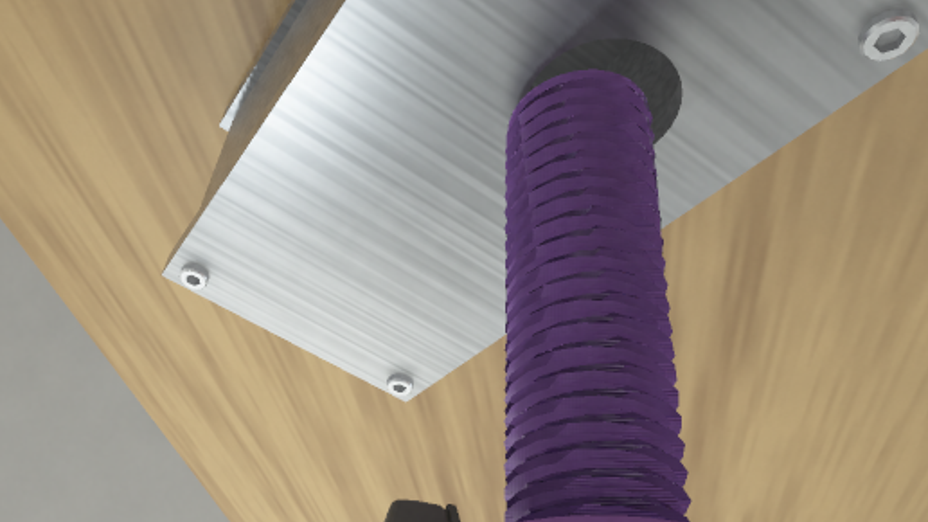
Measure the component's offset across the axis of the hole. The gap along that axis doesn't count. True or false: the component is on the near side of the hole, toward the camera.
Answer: False

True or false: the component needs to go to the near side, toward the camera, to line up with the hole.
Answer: True

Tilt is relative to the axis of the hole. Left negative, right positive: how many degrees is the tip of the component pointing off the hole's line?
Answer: -4°

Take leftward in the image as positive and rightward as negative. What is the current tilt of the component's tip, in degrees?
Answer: 4°

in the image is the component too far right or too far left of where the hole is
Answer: too far left

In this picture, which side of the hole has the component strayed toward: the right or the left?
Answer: It has strayed toward the left.

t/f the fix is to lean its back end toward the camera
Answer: true
